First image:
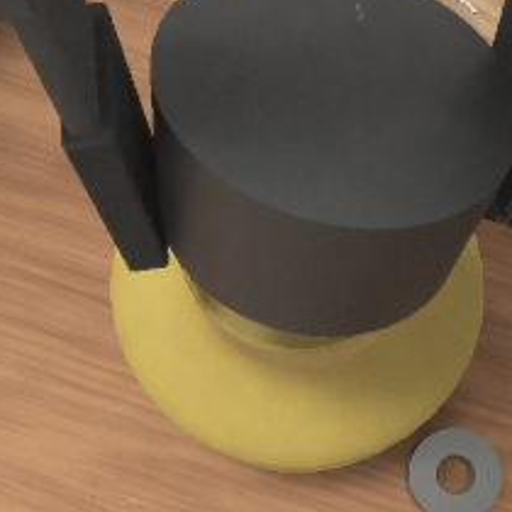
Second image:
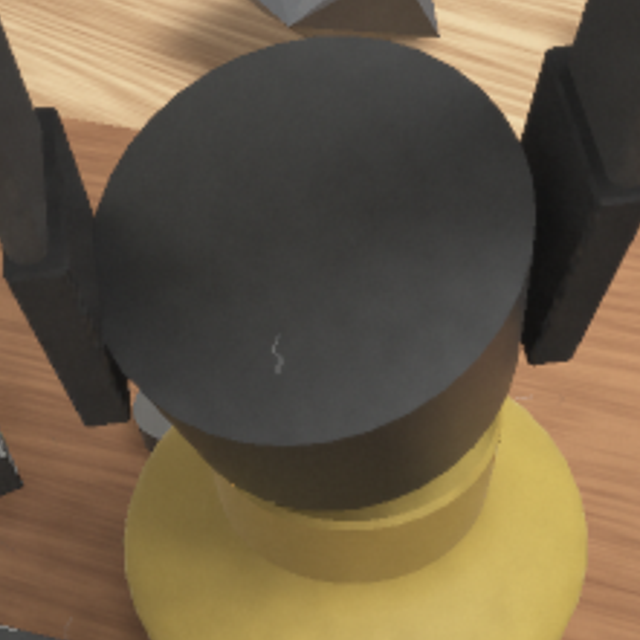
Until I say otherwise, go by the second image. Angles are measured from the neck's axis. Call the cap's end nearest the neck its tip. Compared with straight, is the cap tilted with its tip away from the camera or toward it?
It's tilted with its tip away from the camera.
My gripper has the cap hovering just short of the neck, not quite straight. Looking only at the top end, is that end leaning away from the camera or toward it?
Toward the camera.
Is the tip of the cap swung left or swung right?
It's swung right.
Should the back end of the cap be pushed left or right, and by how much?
Right, 8°
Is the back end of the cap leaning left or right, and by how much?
Left, 8°
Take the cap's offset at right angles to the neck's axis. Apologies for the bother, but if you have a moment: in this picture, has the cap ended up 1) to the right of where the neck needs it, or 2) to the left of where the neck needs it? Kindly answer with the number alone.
2
